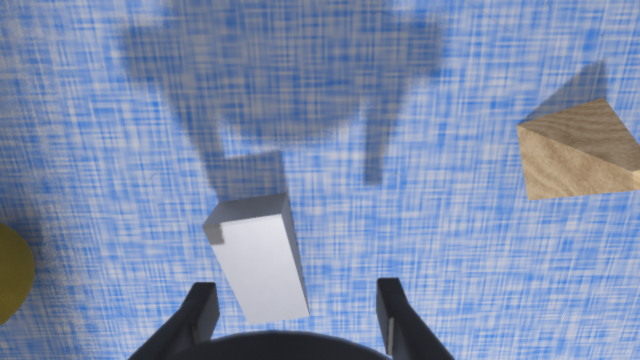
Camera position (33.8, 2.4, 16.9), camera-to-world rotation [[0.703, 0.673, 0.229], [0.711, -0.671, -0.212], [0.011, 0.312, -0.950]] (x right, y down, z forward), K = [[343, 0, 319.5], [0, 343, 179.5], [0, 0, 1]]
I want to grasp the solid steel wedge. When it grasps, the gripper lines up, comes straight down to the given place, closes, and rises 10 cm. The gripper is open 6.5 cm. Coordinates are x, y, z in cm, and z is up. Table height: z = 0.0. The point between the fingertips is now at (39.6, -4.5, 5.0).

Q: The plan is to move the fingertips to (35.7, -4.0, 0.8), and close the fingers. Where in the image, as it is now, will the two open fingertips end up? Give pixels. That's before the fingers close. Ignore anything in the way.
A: (186, 193) and (316, 190)

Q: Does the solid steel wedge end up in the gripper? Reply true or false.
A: false

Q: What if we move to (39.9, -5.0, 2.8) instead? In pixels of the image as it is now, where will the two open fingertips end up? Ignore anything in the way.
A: (227, 280) and (363, 277)
